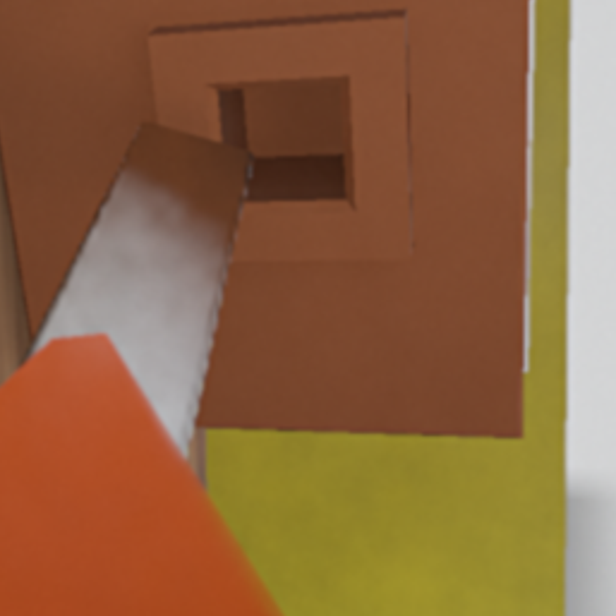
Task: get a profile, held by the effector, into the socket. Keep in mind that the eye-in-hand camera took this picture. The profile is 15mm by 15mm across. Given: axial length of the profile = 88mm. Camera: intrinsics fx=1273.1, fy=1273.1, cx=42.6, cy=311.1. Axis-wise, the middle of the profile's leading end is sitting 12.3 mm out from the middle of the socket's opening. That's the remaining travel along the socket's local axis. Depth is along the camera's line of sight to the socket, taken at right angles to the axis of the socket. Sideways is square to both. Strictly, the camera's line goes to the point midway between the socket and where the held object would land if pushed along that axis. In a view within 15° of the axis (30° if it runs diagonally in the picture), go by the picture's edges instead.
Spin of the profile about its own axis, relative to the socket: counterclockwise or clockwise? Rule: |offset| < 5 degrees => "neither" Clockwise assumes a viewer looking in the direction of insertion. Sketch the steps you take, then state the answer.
Across its tip, its midline runs from x=125, y=173 to x=238, y=206
Matched to the socket, that would run from x=124, y=193 to x=241, y=186
So it's rolled about 21° clockwise
=> clockwise

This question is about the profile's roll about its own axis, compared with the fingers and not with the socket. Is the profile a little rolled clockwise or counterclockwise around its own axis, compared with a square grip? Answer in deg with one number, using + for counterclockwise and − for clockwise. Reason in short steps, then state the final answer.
Across its tip, its midline runs from x=125, y=173 to x=238, y=206
Square in the fingers, that would run from x=124, y=193 to x=241, y=186
So it's rolled about 21° clockwise
=> -21

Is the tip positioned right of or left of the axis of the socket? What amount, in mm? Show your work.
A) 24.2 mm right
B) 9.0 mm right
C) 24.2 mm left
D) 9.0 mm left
Tip at x=182, y=189, socket at x=280, y=148
Gap along the axis ≈ 12.3 mm
Pushed straight in, it lands at x=200, y=157
Its miss has a component of 67.6 px left
Scale that way ≈ 7.48 px/mm
Offset = 67.6 / 7.48 = 9.0 mm
=> D

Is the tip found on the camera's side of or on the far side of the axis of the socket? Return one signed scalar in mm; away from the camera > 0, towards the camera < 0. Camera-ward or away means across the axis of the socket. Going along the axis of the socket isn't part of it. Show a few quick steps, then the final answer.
Tip at x=182, y=189, socket at x=280, y=148
Gap along the axis ≈ 12.3 mm
Pushed straight in, it lands at x=200, y=157
Its miss has a component of 42.6 px away from the camera
Scale that way ≈ 7.04 px/mm
Offset = 42.6 / 7.04 = 6.1 mm
=> 6.1

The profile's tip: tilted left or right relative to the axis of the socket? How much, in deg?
4 degrees left

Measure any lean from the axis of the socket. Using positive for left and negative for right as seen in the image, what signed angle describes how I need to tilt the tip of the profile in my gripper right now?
-4°

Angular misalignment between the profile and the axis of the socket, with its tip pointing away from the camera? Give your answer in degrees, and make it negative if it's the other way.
3

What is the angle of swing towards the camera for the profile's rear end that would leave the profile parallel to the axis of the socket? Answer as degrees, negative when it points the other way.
-3
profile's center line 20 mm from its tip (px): x=160, y=251
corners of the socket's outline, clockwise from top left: x=215, y=93, x=339, y=86, x=345, y=203, x=225, y=206
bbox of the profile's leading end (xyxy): [111, 119, 256, 258]
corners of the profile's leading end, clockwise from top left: x=140, y=119, x=256, y=152, x=222, y=258, x=111, y=225
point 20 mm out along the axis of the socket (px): x=257, y=204
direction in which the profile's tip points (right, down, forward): [0.22, -0.43, 0.87]
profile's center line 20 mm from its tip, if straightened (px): x=146, y=252
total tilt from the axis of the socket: 5 degrees
